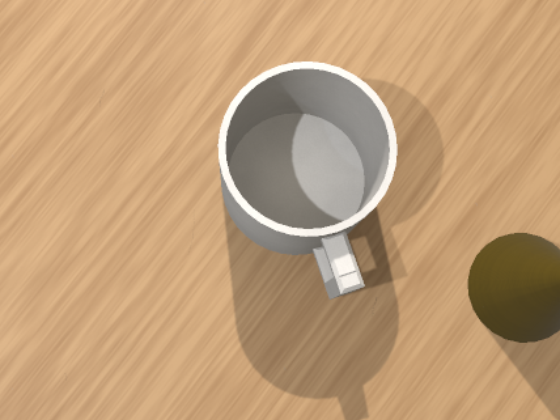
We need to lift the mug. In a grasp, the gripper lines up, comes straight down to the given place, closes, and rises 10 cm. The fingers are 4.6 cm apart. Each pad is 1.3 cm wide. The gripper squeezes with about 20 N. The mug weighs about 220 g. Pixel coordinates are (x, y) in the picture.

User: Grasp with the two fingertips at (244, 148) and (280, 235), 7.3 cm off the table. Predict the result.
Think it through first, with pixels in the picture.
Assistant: Way in: a finger hits the mug at (294, 227).
Answer: A finger hits the mug on the way in.
